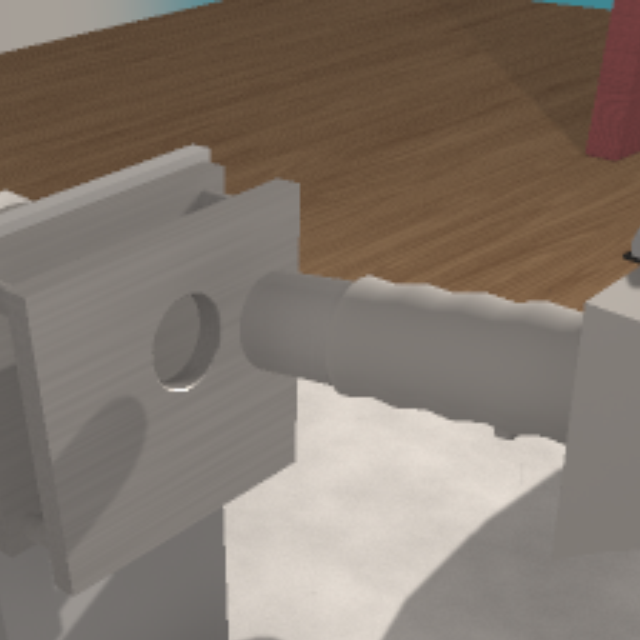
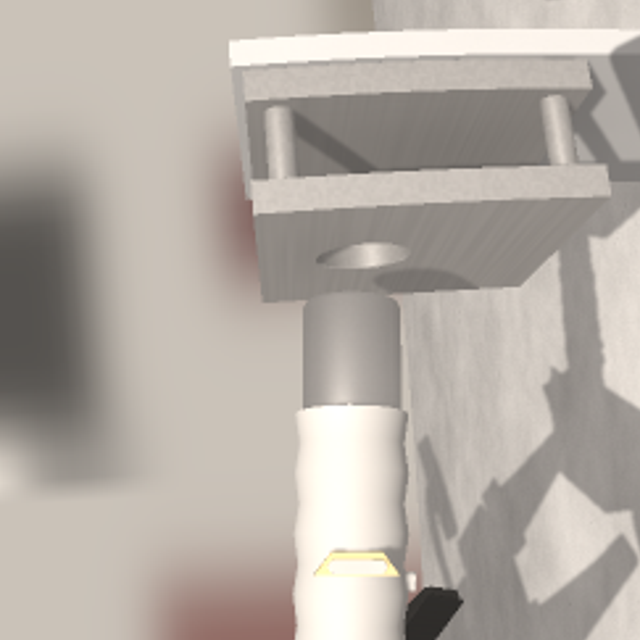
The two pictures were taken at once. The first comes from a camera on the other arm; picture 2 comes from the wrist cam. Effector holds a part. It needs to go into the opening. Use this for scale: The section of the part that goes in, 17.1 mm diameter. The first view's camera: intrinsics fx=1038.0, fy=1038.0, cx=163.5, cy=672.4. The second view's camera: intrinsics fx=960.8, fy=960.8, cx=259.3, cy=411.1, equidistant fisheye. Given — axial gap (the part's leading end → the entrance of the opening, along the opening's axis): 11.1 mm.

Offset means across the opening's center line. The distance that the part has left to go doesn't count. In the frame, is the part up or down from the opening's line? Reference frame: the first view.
It's up from the line in the frame.
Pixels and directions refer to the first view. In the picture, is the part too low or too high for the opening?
It's too high in the picture.
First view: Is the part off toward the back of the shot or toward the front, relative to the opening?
Toward the back
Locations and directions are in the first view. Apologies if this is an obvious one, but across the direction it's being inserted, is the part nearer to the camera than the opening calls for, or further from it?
further
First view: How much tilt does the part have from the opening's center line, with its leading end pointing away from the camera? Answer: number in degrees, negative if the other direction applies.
0
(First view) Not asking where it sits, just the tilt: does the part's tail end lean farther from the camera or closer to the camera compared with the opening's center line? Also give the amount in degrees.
0 deg
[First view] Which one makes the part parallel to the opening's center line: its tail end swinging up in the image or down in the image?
down
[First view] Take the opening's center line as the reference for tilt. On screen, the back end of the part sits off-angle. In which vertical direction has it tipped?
Up
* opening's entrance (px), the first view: (187, 343)
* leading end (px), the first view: (268, 320)
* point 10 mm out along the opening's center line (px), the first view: (227, 358)
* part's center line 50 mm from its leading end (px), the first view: (529, 369)
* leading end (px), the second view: (351, 304)
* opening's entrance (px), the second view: (363, 257)
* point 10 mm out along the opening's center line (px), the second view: (368, 308)
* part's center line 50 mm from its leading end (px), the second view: (350, 593)
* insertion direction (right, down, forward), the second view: [-0.07, -0.99, 0.11]
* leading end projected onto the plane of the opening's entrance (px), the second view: (346, 244)
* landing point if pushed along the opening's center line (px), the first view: (224, 305)
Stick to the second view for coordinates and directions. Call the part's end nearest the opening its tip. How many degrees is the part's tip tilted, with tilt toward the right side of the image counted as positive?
5°
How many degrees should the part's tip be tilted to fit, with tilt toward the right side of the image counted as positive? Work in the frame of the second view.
-5°
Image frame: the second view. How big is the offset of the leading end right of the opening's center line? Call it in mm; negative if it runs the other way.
-2.9
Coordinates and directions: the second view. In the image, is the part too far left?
Yes
